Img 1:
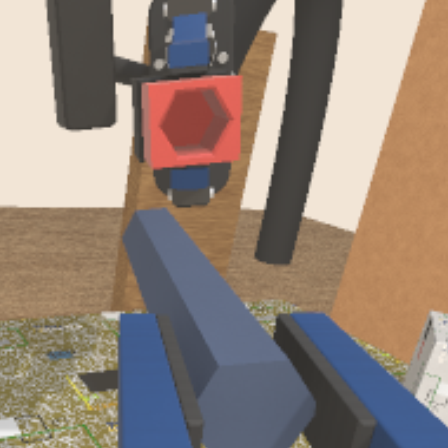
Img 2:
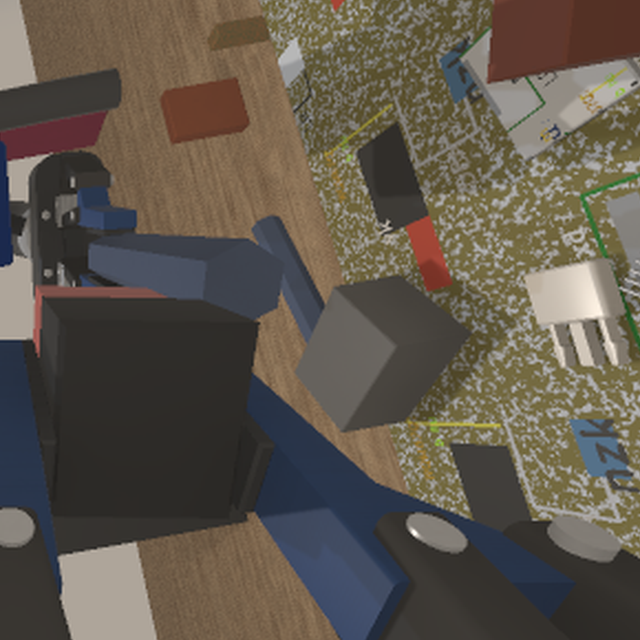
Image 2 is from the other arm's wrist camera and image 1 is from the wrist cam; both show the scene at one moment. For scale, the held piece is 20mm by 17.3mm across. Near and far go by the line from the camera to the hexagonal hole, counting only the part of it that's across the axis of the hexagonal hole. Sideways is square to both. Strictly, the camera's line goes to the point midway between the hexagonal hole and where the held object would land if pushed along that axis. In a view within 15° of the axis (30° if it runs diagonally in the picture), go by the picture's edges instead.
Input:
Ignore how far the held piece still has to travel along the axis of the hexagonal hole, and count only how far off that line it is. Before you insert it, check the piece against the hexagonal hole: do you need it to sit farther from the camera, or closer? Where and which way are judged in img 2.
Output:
Closer
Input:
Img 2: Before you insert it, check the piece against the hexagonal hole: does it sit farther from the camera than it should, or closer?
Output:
Farther
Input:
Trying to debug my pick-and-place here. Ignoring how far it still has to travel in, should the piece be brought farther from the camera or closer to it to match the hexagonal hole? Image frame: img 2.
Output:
Closer
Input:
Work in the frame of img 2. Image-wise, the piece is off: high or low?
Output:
High
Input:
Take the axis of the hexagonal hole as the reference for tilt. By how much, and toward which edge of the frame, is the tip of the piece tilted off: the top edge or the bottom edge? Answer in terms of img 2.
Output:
2° toward the top edge
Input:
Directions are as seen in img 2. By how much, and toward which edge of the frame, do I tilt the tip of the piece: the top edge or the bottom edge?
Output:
2° toward the bottom edge
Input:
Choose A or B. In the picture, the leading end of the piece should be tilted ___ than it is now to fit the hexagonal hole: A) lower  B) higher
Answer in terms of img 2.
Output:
A
